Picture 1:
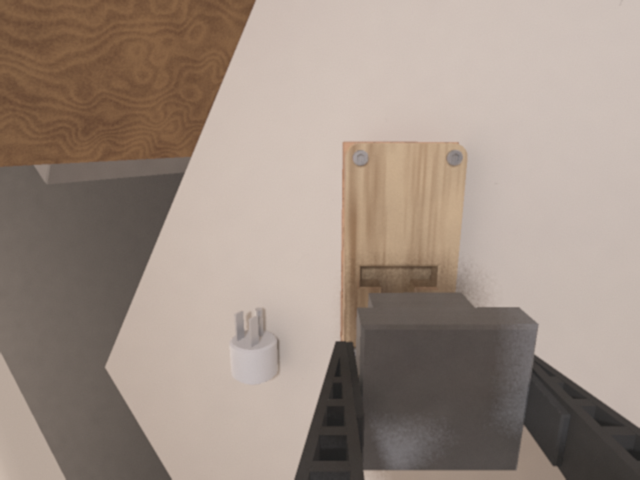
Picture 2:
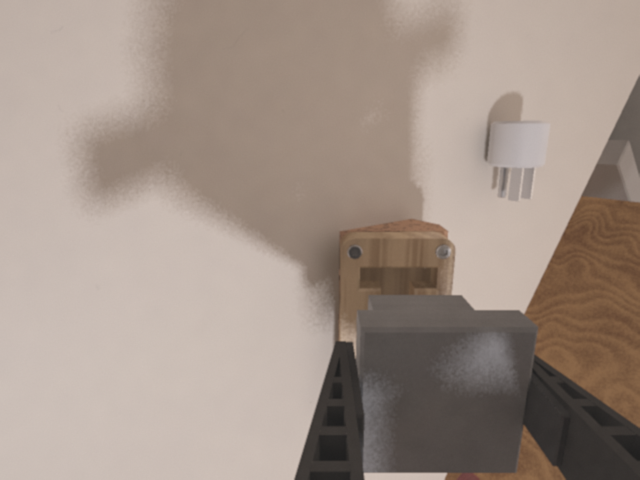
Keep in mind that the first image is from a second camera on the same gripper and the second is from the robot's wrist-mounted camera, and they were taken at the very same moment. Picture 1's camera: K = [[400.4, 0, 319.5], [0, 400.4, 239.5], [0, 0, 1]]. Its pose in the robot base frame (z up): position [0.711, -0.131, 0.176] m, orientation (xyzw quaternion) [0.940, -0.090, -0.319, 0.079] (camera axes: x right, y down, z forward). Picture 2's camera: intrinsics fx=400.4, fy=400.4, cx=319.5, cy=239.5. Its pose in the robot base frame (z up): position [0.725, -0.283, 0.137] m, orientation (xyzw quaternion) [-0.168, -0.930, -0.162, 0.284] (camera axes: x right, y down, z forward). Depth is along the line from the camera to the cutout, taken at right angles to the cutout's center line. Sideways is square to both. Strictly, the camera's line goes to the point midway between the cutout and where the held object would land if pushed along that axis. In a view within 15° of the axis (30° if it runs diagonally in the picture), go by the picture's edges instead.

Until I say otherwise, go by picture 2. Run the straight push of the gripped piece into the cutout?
Yes. It's lined up and straight, so slide it straight in.
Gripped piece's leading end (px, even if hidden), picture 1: (411, 333)
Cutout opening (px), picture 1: (397, 303)
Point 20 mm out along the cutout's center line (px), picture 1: (407, 323)
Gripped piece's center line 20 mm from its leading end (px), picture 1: (425, 363)
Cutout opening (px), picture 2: (397, 304)
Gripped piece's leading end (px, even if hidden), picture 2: (411, 335)
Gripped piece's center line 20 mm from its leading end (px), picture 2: (425, 365)
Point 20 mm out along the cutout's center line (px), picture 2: (407, 325)
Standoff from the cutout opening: 28.0 mm
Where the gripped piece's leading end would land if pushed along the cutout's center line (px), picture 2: (397, 304)
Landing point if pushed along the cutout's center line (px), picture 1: (397, 302)
